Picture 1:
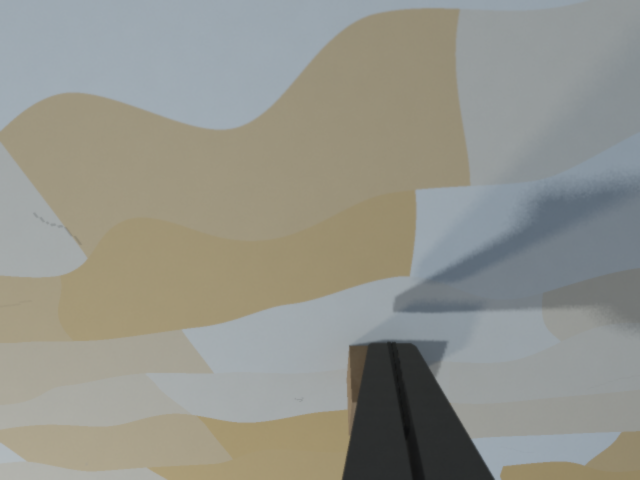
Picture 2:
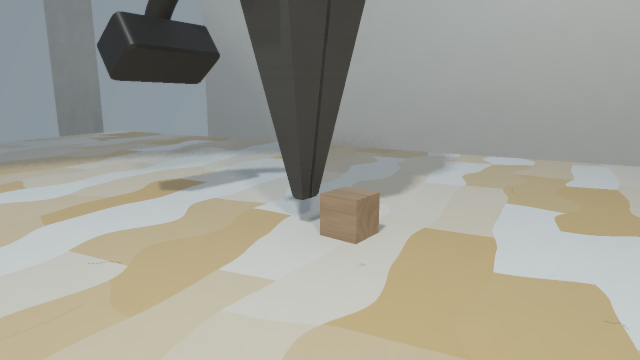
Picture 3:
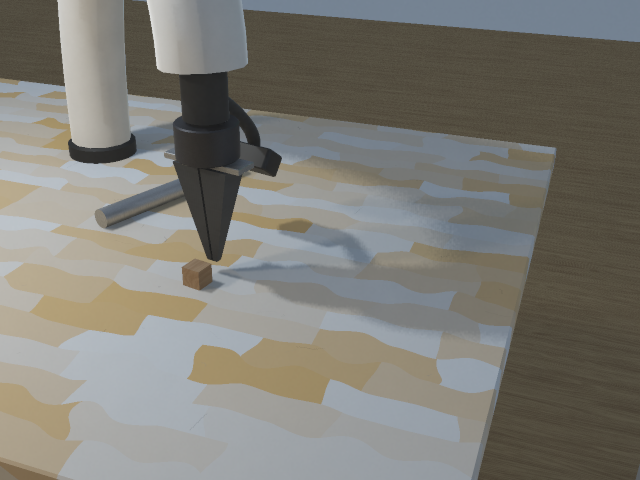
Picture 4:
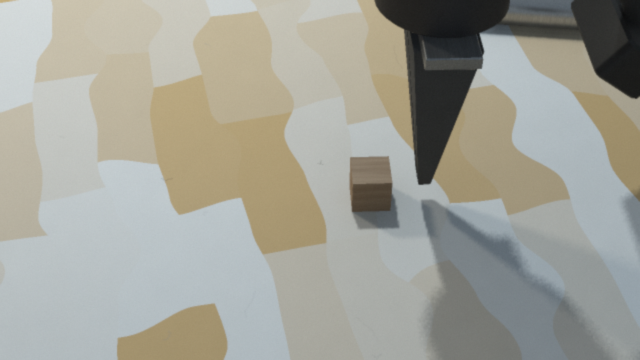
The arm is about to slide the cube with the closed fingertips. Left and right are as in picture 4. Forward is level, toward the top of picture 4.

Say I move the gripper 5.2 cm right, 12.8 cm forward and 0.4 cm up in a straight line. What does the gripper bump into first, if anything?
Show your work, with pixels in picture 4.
Path of the gripper's tip: (422, 177) to (493, 28)
Height above the table: 1.4 cm to 1.7 cm
Nothing is in the way.
Answer: Nothing
